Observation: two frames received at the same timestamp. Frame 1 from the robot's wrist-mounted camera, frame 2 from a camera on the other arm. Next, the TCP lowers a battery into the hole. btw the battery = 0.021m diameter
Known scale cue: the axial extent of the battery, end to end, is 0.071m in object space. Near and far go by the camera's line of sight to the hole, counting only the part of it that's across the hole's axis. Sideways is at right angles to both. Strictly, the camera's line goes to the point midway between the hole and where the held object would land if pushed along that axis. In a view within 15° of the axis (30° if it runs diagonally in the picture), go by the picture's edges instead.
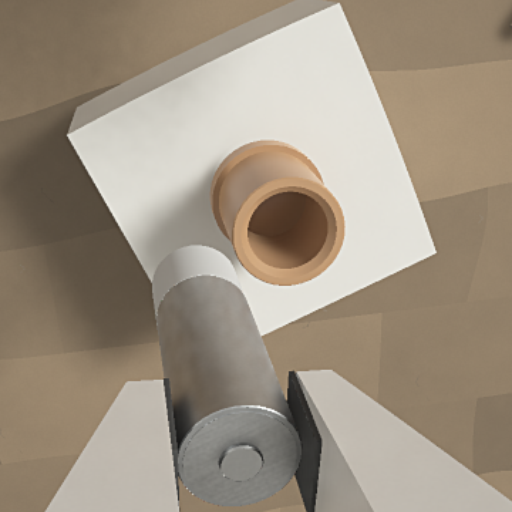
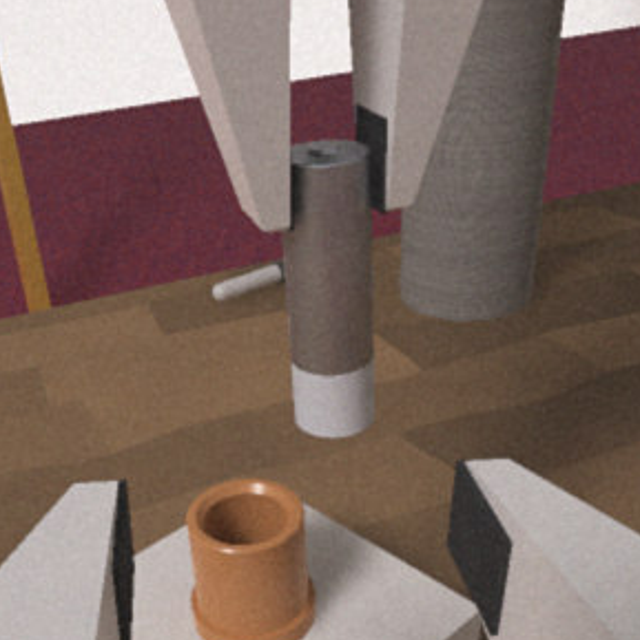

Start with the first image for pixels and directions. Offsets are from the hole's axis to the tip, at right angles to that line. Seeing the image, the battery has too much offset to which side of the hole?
The left
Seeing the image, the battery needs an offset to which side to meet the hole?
The right
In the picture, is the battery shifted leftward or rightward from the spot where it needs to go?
It's shifted leftward.
